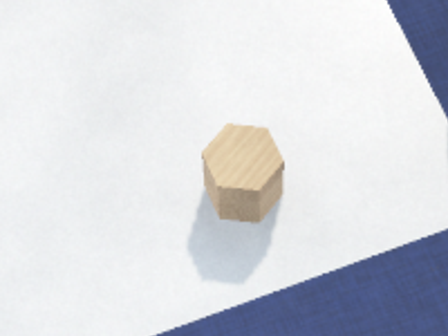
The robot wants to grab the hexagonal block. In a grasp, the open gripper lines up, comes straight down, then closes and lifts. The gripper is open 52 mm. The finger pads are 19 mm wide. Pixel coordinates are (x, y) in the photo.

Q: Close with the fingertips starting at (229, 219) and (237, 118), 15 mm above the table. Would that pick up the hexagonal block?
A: Yes.
